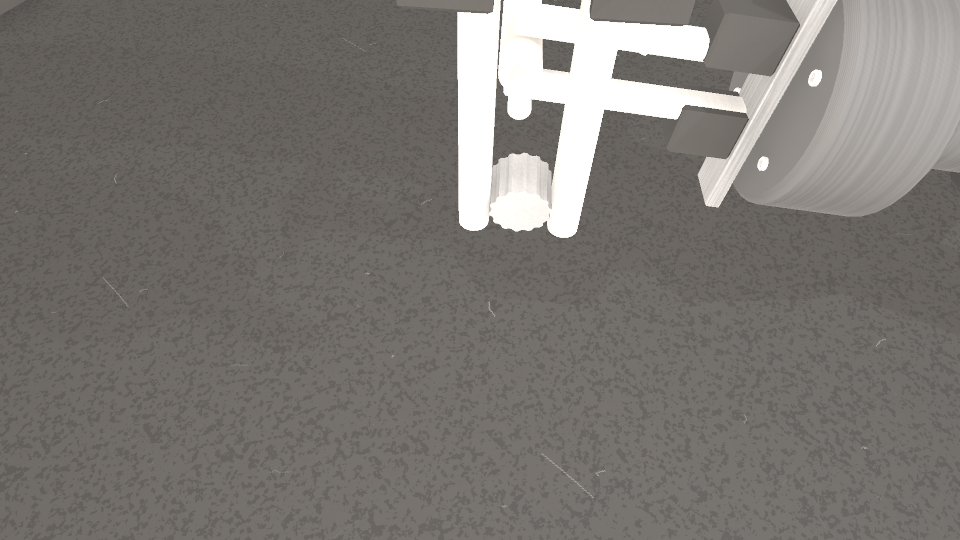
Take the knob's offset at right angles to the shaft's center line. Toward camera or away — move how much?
2.3 mm toward the camera.

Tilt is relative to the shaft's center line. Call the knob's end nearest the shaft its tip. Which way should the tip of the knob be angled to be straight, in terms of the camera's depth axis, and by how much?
Away from the camera, 7.1°

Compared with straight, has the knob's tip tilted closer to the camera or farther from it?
Closer to the camera.

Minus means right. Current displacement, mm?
-1.1 mm

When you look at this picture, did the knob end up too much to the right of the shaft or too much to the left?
right
